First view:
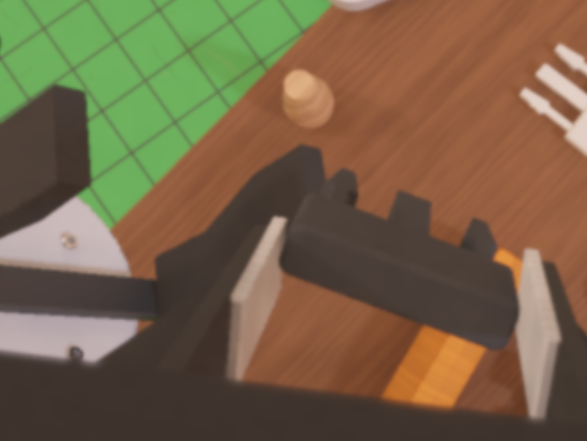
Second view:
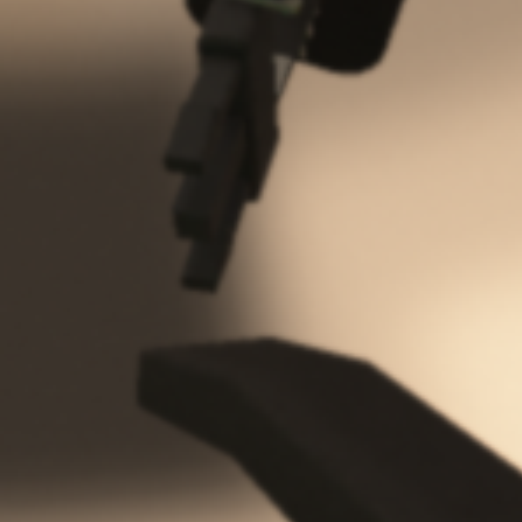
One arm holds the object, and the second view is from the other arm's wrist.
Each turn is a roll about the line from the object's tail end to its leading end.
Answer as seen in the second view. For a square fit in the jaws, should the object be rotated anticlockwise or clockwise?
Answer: Clockwise
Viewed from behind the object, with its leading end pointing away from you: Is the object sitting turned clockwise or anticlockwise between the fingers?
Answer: Clockwise
